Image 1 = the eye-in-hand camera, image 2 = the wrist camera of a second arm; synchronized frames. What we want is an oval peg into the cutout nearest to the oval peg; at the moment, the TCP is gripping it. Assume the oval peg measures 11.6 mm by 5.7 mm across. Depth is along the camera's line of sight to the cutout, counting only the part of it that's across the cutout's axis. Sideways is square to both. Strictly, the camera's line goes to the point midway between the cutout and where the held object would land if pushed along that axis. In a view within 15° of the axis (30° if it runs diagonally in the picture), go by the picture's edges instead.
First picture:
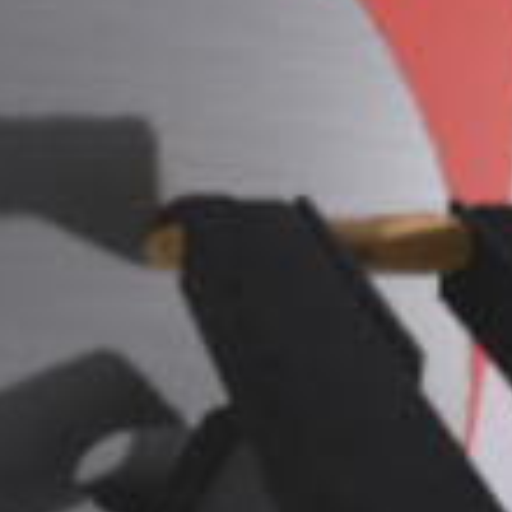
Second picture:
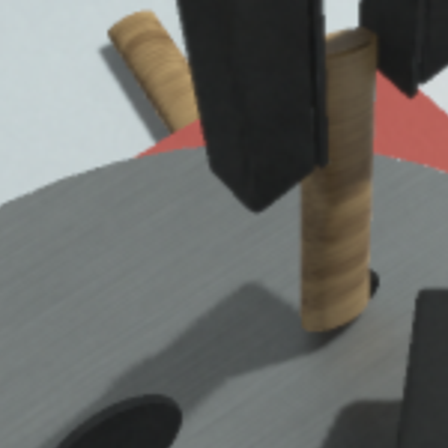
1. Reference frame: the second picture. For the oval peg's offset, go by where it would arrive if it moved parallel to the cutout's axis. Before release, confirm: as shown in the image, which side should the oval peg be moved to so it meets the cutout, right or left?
Right

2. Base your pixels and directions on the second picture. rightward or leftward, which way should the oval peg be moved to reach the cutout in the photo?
rightward

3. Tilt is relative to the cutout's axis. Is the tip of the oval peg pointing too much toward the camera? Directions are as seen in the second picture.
Yes

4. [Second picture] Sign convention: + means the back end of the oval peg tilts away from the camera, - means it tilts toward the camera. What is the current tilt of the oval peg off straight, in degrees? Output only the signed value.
+16

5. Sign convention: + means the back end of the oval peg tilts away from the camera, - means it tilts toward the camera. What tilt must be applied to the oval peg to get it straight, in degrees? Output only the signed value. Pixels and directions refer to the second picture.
-16

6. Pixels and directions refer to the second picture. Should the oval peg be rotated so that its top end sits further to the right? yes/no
no

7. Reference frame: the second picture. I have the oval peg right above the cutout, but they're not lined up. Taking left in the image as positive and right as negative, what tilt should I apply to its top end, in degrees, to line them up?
8°

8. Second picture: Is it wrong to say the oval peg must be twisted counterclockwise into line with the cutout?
Yes

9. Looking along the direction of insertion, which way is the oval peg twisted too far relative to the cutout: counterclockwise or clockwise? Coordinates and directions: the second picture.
counterclockwise

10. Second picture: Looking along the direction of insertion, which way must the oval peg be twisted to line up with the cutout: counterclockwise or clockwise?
clockwise

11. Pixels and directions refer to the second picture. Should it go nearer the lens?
No

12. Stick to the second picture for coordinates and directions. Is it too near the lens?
Yes

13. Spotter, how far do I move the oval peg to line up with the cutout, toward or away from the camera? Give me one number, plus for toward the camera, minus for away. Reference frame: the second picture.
-3.9 mm
